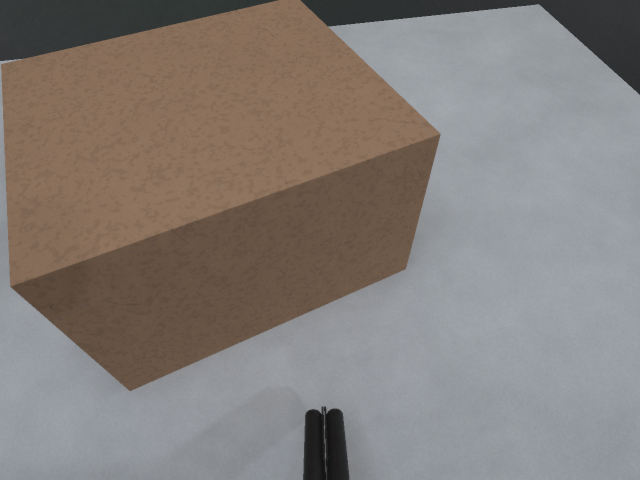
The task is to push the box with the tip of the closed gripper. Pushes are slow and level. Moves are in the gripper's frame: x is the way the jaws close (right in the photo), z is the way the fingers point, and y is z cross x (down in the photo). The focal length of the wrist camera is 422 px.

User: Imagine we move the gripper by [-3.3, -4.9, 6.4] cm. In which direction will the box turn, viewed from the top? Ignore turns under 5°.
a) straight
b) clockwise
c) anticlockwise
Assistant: a

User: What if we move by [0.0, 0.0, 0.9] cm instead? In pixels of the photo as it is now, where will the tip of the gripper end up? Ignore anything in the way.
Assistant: [323, 402]

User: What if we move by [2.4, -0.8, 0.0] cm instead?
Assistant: [401, 396]

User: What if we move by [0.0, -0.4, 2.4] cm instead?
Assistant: [322, 367]

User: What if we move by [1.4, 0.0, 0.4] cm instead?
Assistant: [366, 411]

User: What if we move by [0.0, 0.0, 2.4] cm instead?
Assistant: [322, 377]

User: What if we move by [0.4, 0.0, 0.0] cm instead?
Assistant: [338, 419]

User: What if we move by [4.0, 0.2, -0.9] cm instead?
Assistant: [460, 441]
